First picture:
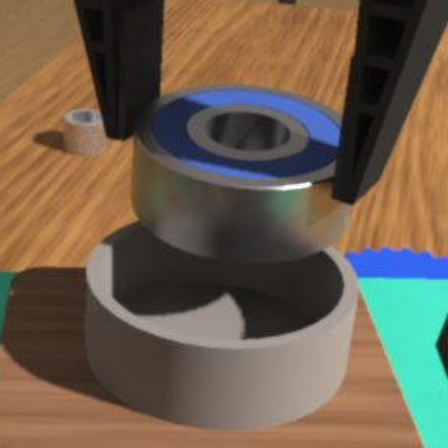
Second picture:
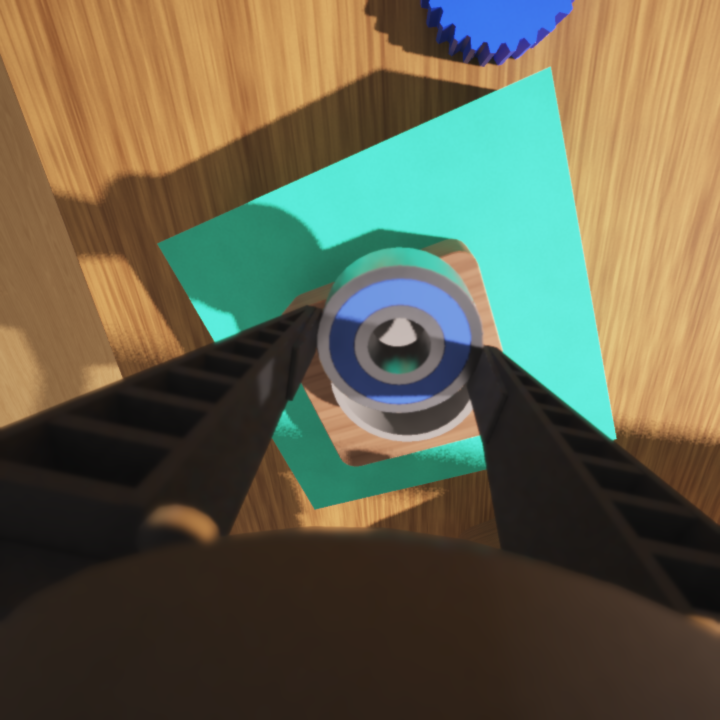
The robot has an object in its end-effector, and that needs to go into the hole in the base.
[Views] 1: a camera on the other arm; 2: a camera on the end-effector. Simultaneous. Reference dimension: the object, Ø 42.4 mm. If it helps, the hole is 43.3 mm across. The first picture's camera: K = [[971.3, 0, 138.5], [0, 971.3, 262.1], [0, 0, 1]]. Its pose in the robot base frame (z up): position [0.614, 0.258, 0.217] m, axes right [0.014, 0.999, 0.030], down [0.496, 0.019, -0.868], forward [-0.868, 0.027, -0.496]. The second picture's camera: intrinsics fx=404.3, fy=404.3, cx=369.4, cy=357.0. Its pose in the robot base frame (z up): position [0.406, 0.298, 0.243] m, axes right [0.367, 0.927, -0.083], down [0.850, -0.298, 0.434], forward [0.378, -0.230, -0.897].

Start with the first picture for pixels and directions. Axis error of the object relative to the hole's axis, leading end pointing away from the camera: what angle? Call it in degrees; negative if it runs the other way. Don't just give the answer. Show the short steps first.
If it were straight, the object would be seen about 64° from end-on
It's seen about 60° from end-on
Its tail end leans 64 - 60 = 4° towards the camera, so its leading end points away from the camera
Answer: +4

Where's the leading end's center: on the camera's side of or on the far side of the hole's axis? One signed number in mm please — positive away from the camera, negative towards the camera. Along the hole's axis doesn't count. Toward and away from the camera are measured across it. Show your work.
The first picture: leading end at [238, 201], hole at [221, 271]
The second picture: leading end at [397, 321], hole at [405, 379]
Let g be the gap along the axis, d the offset away from the first picture's camera, and s the offset to the right in the first picture
s ≈ 2.1 mm
In the first picture it looks 13.8 mm out along the axis: 0.87 g + 0.5 d = 13.8
In the second picture it looks -16.7 mm out along the axis: 0.48 g - 0.86 d - 0.18 s = -16.7
Solving: g = 3.8 mm, d = 21.1 mm
Answer: +21.1
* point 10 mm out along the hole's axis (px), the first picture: [225, 221]
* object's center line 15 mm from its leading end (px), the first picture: [247, 132]
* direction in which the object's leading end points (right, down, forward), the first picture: [-0.04, 0.82, 0.57]
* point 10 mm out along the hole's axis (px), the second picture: [405, 396]
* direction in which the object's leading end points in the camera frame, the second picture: [0.04, -0.50, 0.86]
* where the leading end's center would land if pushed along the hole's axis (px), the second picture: [398, 316]
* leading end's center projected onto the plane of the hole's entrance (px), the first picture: [237, 218]

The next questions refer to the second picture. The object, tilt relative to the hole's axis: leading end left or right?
left

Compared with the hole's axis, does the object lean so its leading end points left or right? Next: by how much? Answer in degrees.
left, 2°
